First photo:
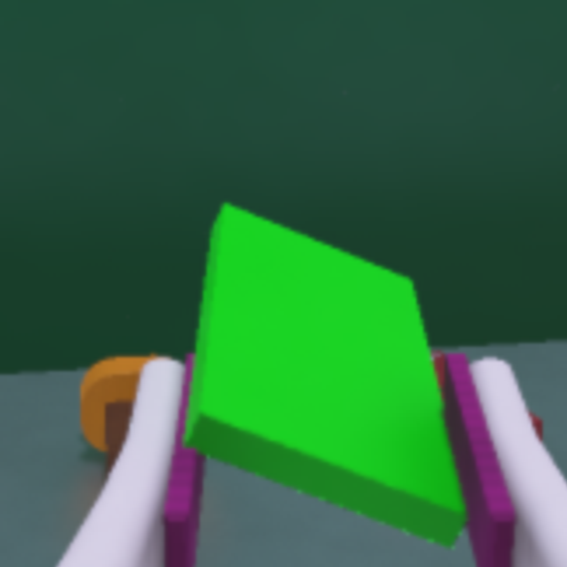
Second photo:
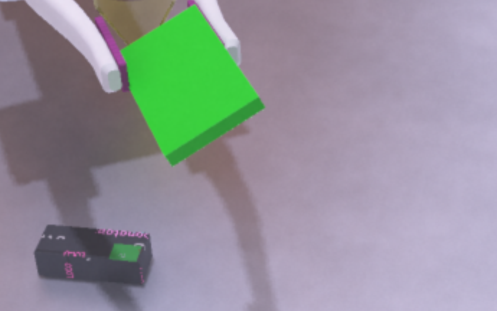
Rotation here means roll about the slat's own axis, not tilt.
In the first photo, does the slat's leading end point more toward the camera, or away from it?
away
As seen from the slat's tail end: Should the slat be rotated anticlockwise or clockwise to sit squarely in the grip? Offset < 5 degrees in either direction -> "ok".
anticlockwise
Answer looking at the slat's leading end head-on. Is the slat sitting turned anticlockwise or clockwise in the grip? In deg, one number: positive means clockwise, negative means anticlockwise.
-23.7
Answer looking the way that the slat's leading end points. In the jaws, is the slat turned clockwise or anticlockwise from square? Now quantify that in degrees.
clockwise, 23.7 degrees
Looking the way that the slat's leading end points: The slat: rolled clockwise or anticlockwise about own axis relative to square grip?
clockwise
